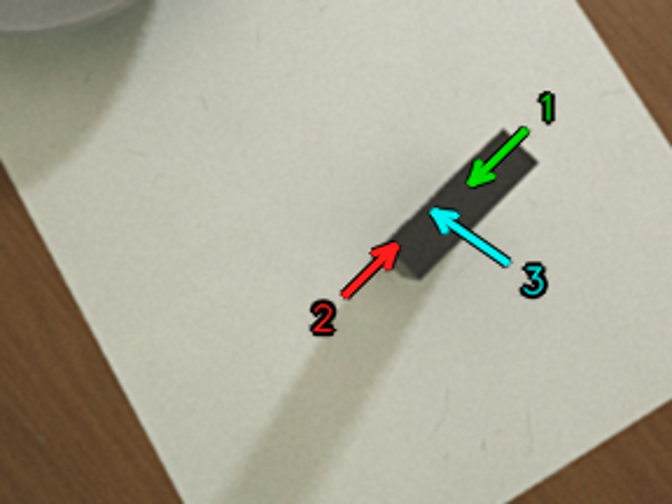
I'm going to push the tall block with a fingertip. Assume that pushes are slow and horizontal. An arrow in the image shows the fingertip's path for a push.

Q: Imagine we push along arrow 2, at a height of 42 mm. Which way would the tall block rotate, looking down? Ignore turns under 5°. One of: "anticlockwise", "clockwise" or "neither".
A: neither
